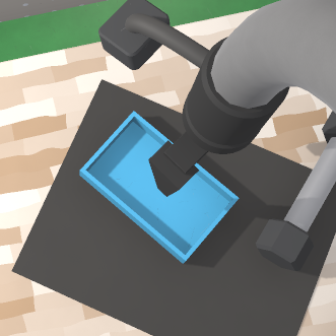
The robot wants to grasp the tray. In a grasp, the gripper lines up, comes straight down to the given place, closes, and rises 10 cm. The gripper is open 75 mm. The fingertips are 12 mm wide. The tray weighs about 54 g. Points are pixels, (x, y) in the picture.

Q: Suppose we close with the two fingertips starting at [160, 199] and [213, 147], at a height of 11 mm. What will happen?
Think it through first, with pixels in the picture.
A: Way in: clear.
The fingers overlap it by 10 mm from their tips.
Width at the pads: 3 mm
Once gripped, the pads press on it head-on.
Weight: about 54 g
Center of mass: [157, 187], 40 mm horizontally from the middle of where it's gripped
The pads can hold that.
Answer: It's held firmly, and lifts cleanly.
